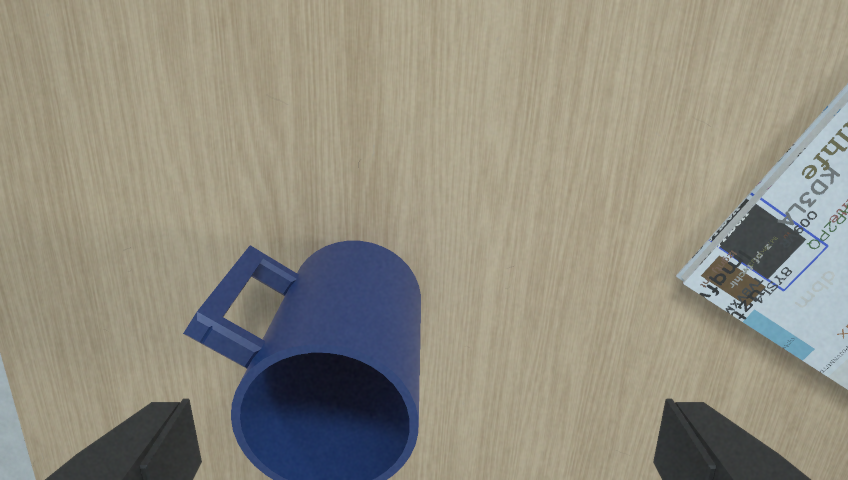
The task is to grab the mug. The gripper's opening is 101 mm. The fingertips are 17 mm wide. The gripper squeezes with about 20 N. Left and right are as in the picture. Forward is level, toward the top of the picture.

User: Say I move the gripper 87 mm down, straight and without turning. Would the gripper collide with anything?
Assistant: No.

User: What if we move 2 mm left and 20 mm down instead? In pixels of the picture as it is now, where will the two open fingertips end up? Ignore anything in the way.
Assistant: [218, 376] and [619, 376]

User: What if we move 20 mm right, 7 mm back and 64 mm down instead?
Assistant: [334, 315] and [638, 315]
